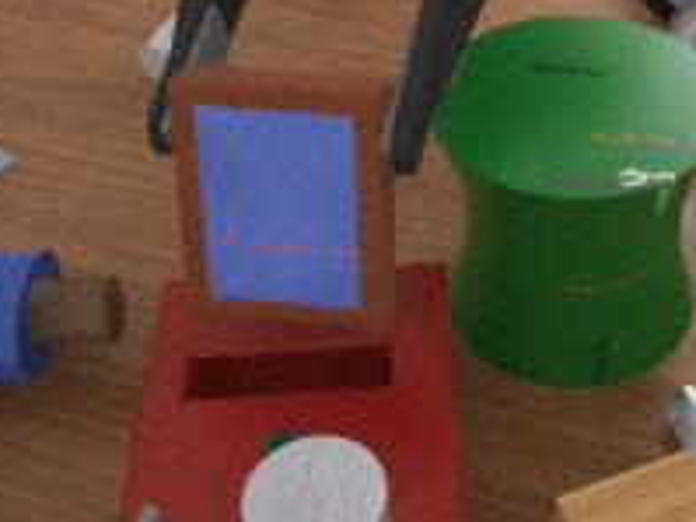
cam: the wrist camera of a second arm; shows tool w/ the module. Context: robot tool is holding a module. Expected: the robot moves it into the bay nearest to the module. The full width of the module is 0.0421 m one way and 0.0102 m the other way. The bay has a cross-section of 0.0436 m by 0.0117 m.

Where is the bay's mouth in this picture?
(289, 368)

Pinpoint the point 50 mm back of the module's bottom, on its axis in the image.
(280, 84)

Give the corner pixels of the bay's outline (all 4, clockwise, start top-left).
(190, 354), (390, 340), (390, 382), (183, 397)

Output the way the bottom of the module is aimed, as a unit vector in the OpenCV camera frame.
[-0.01, 0.92, 0.39]

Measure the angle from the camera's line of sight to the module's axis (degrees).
61°

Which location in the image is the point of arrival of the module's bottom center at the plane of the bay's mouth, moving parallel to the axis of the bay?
(301, 350)

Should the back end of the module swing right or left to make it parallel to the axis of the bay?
left

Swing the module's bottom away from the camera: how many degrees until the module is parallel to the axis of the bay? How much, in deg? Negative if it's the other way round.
17

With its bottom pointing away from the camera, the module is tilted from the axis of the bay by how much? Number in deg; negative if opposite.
-17

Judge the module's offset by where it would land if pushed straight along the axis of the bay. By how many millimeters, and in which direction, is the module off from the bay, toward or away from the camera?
4.2 mm away from the camera

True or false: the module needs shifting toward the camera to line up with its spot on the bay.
True

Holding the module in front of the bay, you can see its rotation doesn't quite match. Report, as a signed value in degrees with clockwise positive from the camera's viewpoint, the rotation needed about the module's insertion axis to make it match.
-14 degrees

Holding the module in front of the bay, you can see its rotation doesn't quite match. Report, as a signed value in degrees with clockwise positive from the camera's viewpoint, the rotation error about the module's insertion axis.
+14 degrees

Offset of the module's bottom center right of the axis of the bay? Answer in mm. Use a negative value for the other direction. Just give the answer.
3.4
